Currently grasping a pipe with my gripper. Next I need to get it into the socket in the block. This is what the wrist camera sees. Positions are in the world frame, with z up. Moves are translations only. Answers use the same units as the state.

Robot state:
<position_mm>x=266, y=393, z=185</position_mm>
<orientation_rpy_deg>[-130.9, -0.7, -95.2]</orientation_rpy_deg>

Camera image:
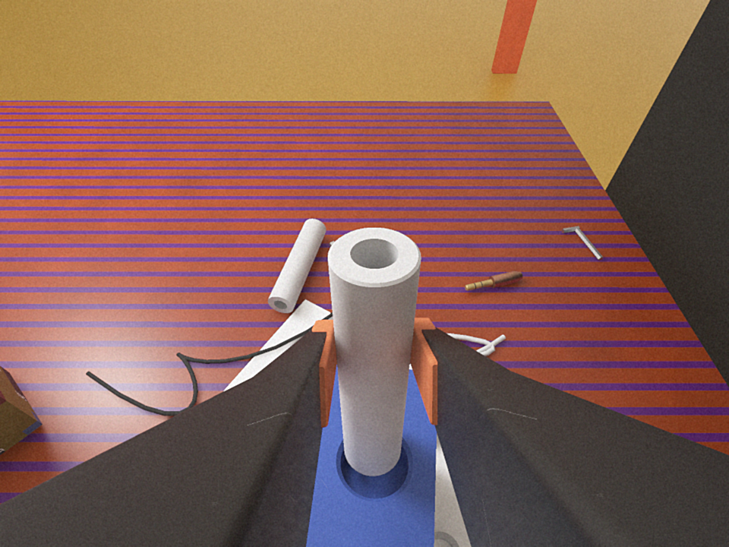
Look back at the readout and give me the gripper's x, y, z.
x=266, y=393, z=185
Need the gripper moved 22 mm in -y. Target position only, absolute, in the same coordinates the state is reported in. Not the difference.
x=266, y=371, z=185
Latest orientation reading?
[-130.9, -0.7, -95.2]
